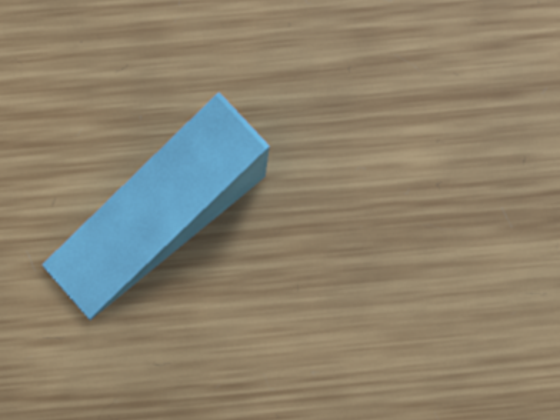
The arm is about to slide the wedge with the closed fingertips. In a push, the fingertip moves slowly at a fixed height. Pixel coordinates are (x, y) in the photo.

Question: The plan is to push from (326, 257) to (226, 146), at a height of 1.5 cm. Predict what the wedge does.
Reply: It slides, and turns counterclockwise by about 25° (seen from above).
